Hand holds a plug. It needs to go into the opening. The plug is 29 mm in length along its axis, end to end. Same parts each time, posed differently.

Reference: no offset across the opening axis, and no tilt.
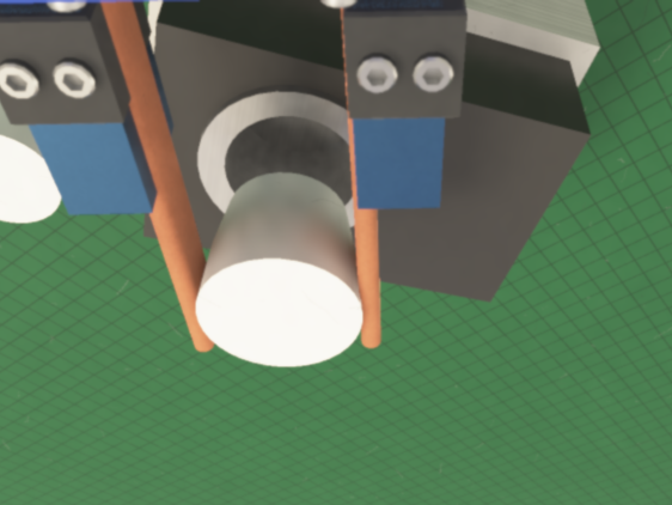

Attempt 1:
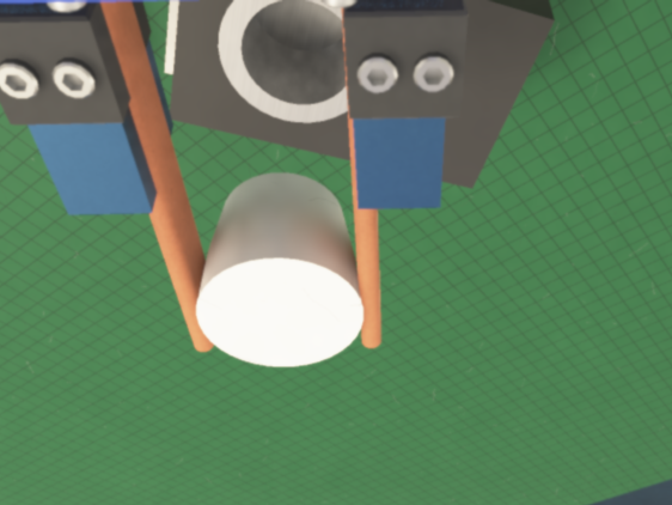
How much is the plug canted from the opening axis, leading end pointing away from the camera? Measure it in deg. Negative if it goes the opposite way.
+1
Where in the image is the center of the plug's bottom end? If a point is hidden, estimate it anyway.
[283, 220]
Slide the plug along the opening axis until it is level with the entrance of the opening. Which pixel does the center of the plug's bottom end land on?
[298, 55]

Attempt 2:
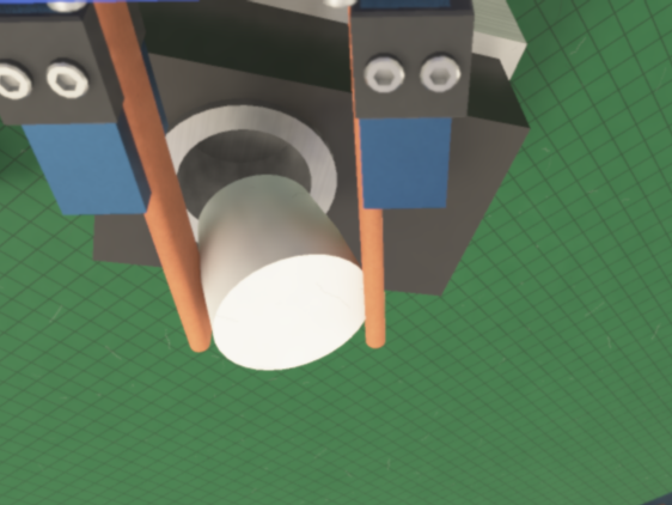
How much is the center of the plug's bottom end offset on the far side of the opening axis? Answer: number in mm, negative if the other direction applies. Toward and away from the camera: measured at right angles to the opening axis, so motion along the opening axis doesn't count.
-3
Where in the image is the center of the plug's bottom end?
[257, 223]
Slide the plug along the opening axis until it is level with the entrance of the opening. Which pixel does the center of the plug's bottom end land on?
[253, 174]

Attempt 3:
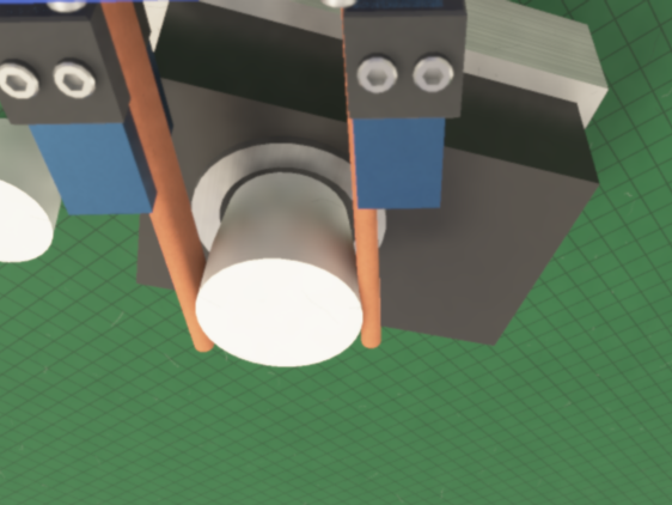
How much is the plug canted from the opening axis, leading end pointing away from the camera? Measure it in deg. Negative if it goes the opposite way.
0
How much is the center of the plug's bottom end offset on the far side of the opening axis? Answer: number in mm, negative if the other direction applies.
-3
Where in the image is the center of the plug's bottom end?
[288, 219]
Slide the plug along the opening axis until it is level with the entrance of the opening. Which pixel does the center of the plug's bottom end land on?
[288, 214]

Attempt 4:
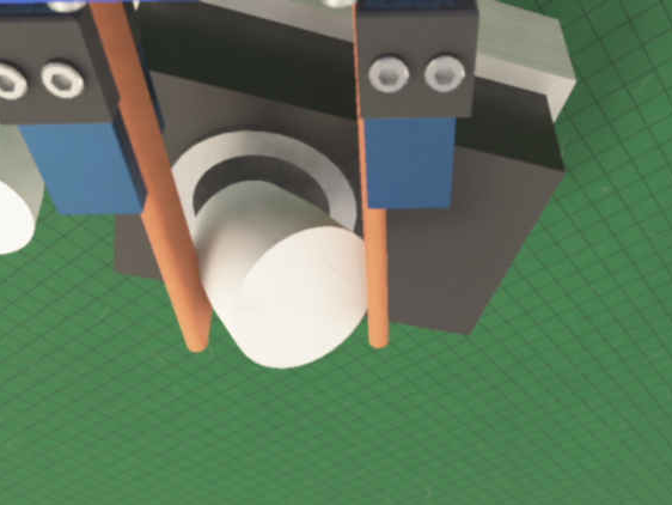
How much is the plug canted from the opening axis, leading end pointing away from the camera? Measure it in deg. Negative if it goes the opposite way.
+18
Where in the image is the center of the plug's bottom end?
[244, 235]
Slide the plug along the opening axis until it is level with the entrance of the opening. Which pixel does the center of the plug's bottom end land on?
[248, 210]
